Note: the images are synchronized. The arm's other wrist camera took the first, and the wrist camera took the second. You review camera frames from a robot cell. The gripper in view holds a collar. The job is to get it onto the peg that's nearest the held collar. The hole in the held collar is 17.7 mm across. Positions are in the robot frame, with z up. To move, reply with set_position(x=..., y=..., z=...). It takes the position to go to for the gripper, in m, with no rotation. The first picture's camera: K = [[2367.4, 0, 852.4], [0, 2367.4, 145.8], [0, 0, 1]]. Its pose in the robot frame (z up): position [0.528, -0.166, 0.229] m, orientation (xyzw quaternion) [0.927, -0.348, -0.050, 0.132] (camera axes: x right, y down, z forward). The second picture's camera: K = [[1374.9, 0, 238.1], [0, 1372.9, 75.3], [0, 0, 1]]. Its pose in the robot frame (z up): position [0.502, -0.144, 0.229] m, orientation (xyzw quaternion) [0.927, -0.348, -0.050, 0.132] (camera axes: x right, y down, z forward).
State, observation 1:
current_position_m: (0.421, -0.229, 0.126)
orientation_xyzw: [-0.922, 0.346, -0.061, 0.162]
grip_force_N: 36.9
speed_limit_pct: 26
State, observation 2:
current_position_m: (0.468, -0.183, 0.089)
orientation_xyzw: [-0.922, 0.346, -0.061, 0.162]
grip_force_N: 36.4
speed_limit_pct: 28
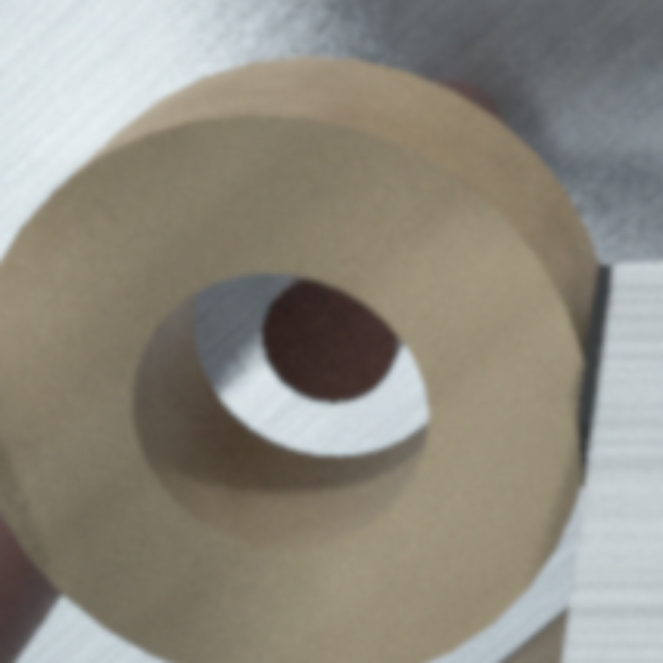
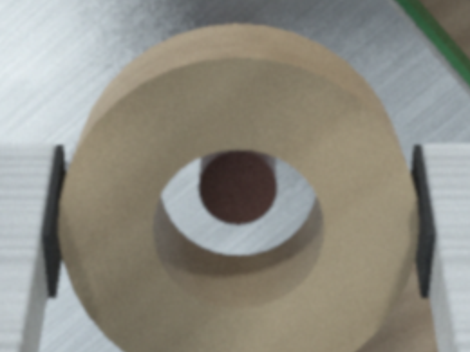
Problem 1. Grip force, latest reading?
36.4 N
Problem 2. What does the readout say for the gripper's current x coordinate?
0.468 m
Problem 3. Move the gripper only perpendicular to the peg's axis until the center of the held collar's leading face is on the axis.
set_position(x=0.467, y=-0.184, z=0.089)
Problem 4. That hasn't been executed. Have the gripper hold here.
set_position(x=0.468, y=-0.183, z=0.089)
